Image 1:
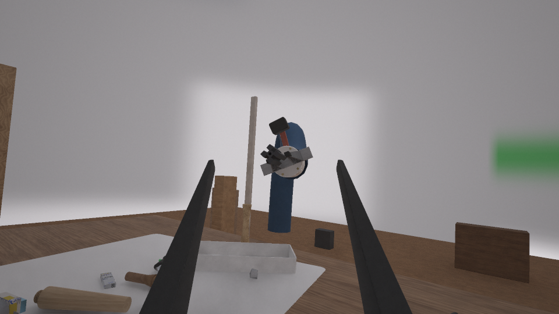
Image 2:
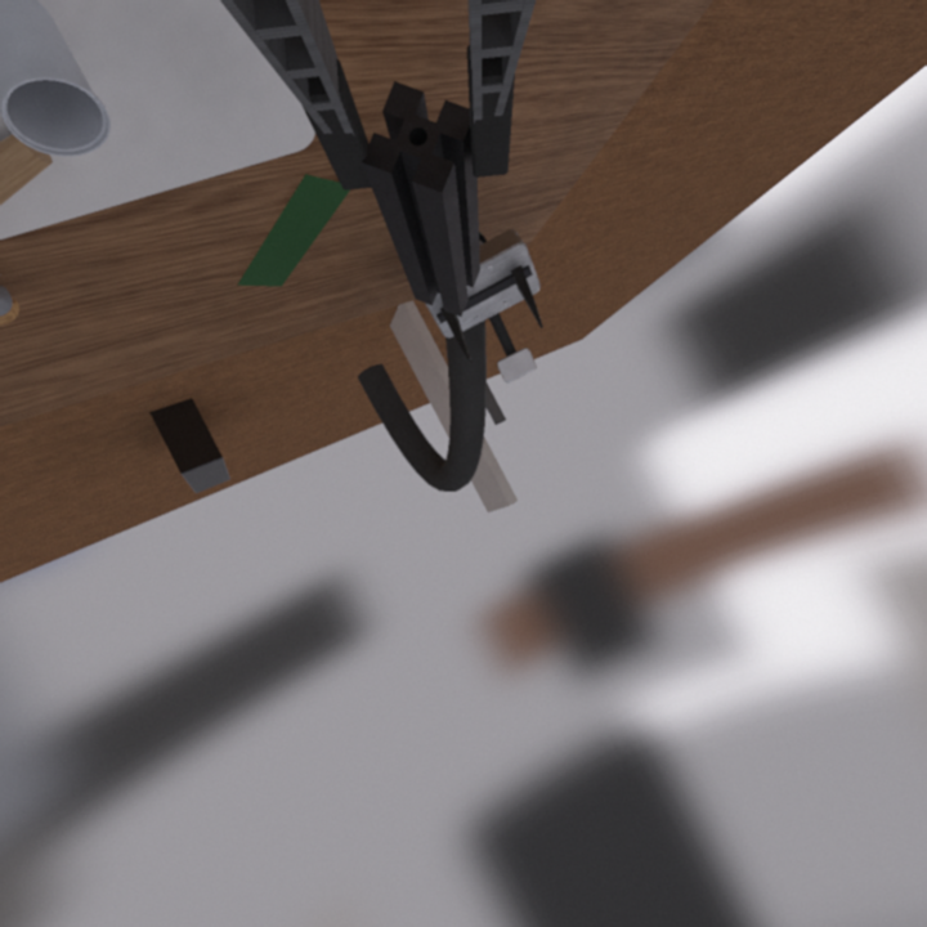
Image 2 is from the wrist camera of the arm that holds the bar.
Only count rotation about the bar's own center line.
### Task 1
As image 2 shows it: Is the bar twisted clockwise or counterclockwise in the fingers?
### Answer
Clockwise
